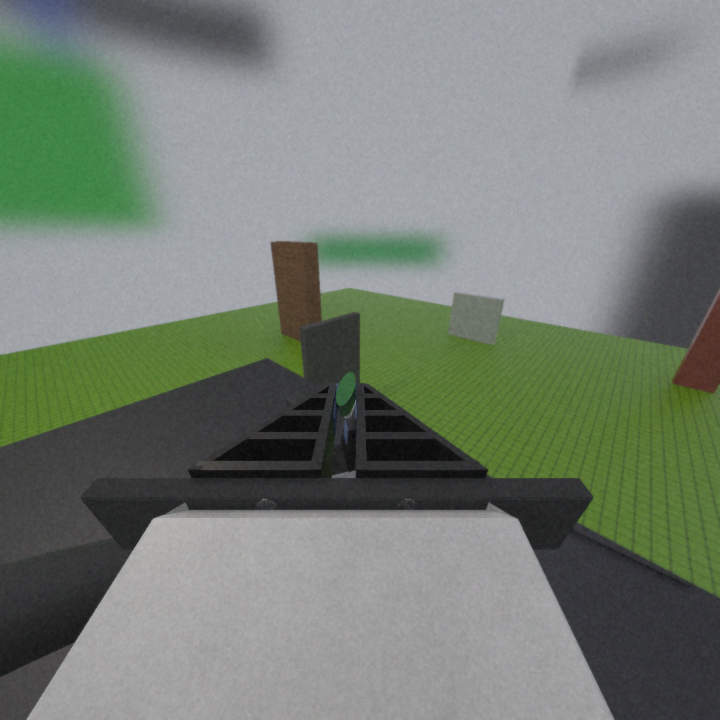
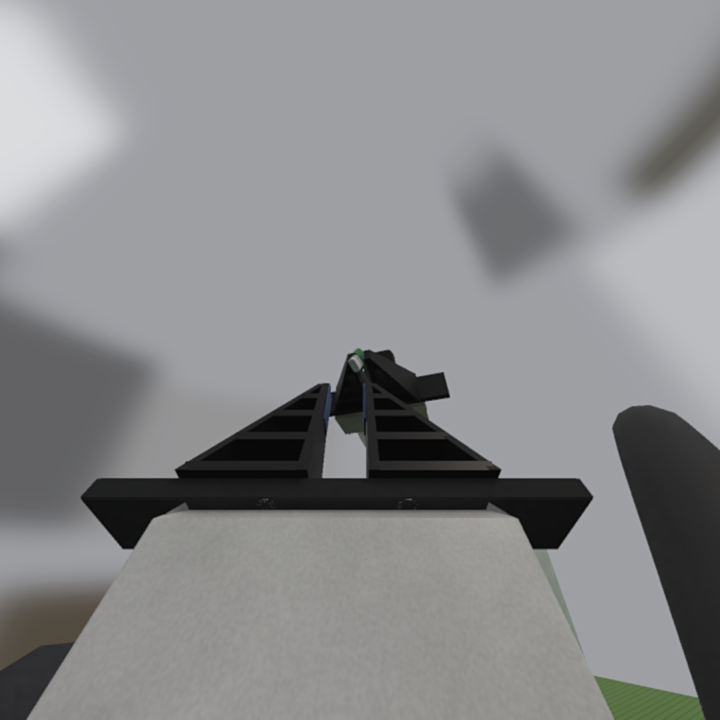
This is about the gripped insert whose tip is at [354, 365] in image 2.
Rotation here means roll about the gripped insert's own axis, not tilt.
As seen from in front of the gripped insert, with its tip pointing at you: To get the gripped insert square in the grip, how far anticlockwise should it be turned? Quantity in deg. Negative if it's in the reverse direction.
-18.9

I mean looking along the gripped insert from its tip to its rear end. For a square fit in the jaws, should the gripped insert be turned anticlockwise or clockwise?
Clockwise

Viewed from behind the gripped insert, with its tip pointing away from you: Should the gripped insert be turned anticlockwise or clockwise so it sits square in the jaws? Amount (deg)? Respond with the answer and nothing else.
Anticlockwise, 18.9°

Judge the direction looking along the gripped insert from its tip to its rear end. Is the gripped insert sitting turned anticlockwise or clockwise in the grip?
Anticlockwise
